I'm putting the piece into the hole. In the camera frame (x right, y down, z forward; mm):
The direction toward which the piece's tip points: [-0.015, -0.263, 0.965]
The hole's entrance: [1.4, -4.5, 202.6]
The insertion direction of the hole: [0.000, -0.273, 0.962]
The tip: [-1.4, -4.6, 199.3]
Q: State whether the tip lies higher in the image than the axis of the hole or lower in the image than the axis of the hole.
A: Higher

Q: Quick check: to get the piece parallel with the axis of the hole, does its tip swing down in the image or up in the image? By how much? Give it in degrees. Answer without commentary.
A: 1° up

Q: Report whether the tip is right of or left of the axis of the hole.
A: Left

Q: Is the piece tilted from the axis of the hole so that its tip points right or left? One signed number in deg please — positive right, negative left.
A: -1
